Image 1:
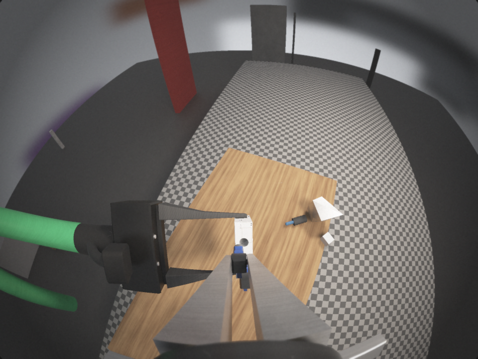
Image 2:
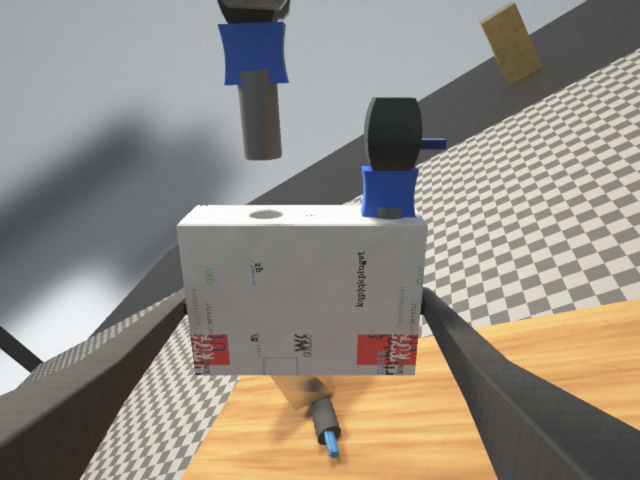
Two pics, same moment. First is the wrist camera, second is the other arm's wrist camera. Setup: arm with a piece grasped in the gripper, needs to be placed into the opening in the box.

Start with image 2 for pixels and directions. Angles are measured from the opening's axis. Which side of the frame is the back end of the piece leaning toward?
Left

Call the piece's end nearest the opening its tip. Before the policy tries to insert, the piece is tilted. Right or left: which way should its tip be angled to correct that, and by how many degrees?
Left, 2 degrees

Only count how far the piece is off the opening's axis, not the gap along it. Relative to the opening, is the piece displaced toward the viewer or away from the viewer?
Toward the viewer

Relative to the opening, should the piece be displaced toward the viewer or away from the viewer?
Away from the viewer

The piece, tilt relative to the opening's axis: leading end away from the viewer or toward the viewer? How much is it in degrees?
1° toward
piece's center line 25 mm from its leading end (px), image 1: [238, 256]
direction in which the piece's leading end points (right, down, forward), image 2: [0.04, 0.94, 0.34]
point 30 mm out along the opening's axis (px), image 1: [245, 251]
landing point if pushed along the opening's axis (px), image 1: [238, 243]
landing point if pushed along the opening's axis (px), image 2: [266, 220]
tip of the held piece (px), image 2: [263, 157]
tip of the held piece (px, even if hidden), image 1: [238, 248]
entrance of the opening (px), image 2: [266, 213]
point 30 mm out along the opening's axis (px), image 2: [261, 105]
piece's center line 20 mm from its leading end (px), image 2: [256, 76]
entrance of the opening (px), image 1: [243, 242]

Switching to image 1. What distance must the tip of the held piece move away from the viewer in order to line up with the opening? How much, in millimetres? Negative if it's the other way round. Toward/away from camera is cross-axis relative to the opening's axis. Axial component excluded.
-0.5
